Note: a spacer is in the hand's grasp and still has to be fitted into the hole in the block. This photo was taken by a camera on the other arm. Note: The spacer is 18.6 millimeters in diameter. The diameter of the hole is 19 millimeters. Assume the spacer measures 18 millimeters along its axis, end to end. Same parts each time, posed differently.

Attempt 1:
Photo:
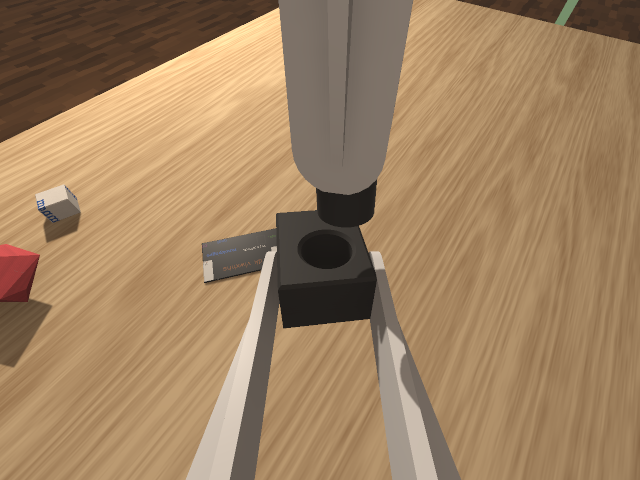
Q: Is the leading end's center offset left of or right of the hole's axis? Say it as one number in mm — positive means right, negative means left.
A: 6.0
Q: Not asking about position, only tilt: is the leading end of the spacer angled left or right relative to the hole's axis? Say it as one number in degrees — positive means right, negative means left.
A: 2.4

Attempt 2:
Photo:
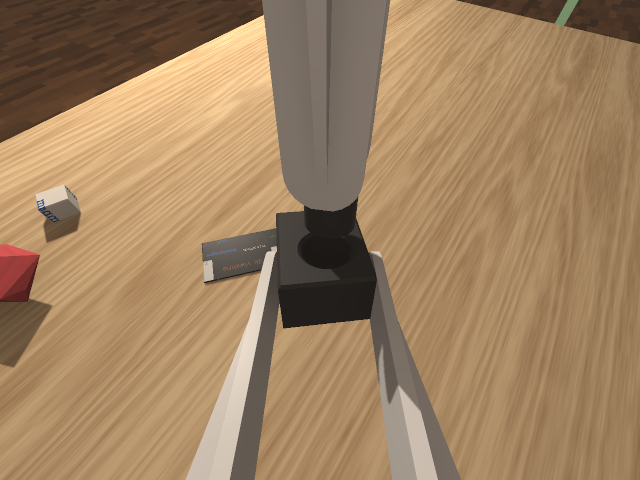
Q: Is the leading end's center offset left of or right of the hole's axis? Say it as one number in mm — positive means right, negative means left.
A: 0.9
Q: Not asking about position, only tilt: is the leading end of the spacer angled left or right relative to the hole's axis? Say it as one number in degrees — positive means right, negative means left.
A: -0.8
